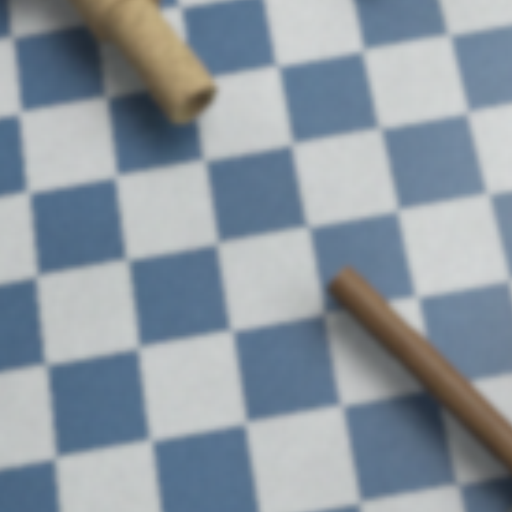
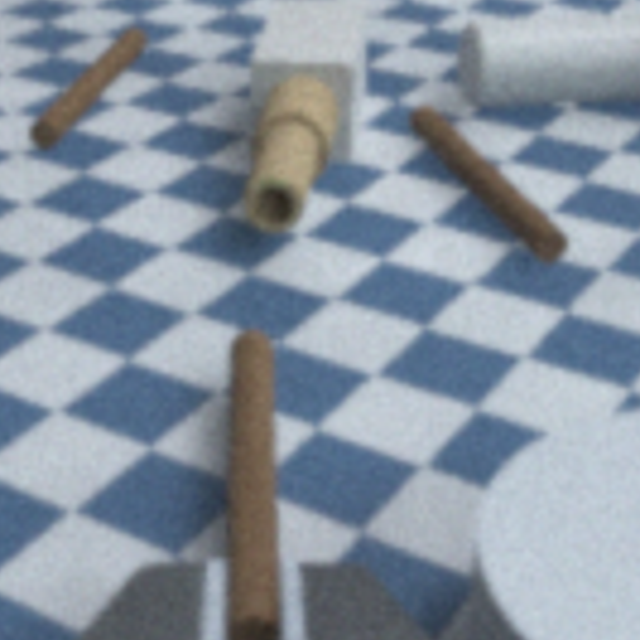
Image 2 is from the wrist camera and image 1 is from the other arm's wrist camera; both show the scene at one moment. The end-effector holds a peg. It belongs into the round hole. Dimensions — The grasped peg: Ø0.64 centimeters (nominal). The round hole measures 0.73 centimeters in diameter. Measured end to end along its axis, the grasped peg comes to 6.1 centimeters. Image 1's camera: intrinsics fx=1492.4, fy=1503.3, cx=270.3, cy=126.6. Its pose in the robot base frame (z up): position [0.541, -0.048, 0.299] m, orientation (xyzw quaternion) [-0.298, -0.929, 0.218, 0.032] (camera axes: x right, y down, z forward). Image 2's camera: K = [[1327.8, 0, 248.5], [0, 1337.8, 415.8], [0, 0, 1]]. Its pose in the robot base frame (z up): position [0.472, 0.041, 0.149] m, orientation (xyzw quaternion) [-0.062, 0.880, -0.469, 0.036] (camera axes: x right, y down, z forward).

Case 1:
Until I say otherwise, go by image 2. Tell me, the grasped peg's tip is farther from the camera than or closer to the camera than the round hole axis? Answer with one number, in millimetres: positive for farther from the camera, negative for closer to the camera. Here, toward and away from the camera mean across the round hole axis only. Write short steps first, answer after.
Image 2: tip at (251, 348), round hole at (273, 205)
Image 1: tip at (338, 278), round hole at (195, 105)
Let g be the gap along the axis, d the offset away from image 2's camera, and s the offset to the right in image 2
s ≈ 2.9 mm
In image 2 it looks 20.5 mm out along the axis: 0.44 g + 0.9 d - 0.01 s = 20.5
In image 1 it looks 39.4 mm out along the axis: 0.91 g + 0.39 d + 0.17 s = 39.4
Solving: g = 41.7 mm, d = 2.4 mm
Answer: +2.4
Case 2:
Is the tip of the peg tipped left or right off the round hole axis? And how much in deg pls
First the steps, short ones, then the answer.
Tip at (251, 348)
50 mm back along its center line: (252, 573)
If it were straight, that would be at (189, 572)
The difference has a component of 60.3 px right
At about 8.71 px/mm, that's 60.3 / 8.71 = 6.9 mm
Its rear end leans asin(6.9 / 50) = 8° that way, so its tip points left
Answer: 8° left
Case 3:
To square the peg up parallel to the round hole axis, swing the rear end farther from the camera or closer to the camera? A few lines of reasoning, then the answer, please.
Tip at (251, 348)
50 mm back along its center line: (252, 573)
If it were straight, that would be at (189, 572)
The difference has a component of 12.8 px closer to the camera
At about 6.61 px/mm, that's 12.8 / 6.61 = 1.9 mm
Its rear end leans asin(1.9 / 50) = 2° that way, so its tip points farther from the camera
Answer: Farther
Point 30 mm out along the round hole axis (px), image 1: (288, 228)
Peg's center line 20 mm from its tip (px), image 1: (419, 358)
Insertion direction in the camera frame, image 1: [-0.57, -0.73, 0.39]
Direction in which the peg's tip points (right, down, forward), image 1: [-0.68, -0.64, 0.36]
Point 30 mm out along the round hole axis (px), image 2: (248, 289)
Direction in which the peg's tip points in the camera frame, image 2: [0.00, -0.56, 0.83]
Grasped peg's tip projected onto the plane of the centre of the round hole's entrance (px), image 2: (285, 222)
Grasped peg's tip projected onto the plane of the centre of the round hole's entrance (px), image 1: (207, 106)
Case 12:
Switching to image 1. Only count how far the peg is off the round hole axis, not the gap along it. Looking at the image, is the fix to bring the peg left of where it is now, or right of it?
The fix is to bring it left.
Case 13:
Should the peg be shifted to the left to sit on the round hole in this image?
Yes
